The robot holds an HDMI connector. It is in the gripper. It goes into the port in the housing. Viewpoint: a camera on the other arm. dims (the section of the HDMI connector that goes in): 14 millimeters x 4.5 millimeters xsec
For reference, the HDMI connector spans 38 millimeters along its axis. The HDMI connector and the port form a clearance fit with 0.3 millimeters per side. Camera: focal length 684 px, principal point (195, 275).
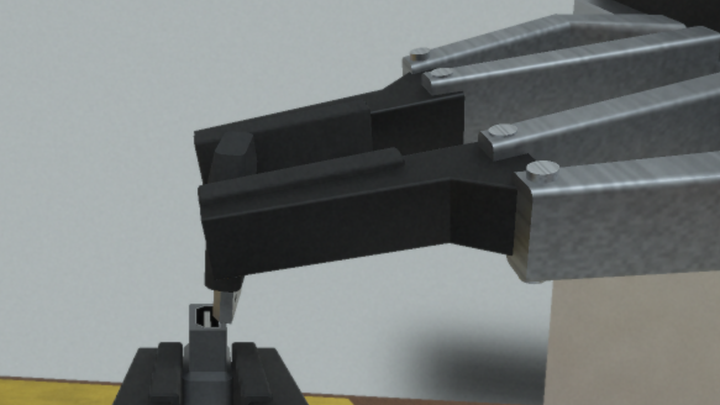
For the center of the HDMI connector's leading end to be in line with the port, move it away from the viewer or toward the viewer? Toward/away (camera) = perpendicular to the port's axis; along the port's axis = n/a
Away
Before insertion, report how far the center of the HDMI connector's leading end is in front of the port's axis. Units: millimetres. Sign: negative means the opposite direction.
7.0
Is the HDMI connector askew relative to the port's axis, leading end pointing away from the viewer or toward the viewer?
Away
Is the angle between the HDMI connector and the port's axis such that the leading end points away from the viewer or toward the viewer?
Away
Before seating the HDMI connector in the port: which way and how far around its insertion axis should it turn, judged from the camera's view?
counterclockwise 12°
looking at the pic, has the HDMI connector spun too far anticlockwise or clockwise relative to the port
clockwise
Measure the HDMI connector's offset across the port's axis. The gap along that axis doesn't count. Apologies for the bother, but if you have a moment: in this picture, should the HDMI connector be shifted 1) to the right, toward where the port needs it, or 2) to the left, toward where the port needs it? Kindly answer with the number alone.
2
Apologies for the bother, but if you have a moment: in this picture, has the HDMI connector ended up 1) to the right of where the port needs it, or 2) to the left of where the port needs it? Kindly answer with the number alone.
1
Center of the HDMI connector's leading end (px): (226, 306)
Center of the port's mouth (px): (207, 316)
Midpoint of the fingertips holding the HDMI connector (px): (203, 198)
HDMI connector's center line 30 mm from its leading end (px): (232, 180)
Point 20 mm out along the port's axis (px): (207, 233)
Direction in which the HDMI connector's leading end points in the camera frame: [-0.02, 0.87, 0.50]
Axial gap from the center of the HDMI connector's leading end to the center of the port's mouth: 5.0 mm
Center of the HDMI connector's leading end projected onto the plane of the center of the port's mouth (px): (226, 327)
